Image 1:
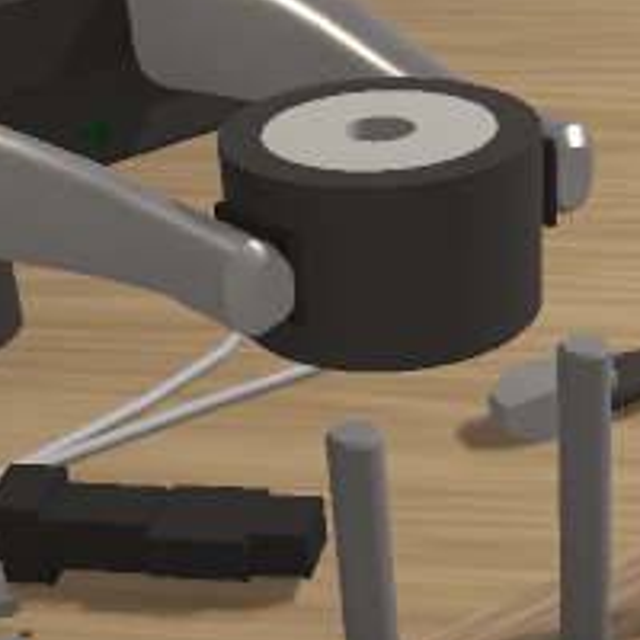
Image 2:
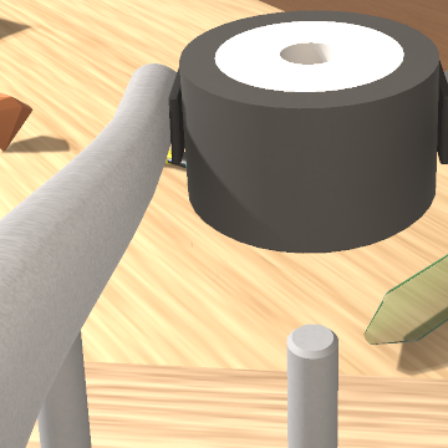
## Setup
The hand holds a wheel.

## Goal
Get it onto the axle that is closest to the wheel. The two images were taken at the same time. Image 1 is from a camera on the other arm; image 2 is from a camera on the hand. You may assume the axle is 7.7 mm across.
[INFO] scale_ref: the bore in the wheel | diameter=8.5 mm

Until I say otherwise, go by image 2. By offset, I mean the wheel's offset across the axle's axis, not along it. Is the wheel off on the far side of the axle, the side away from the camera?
Yes
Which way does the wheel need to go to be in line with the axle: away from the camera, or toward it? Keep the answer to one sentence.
It needs to go toward the camera.
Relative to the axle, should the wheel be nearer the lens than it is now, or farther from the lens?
Nearer
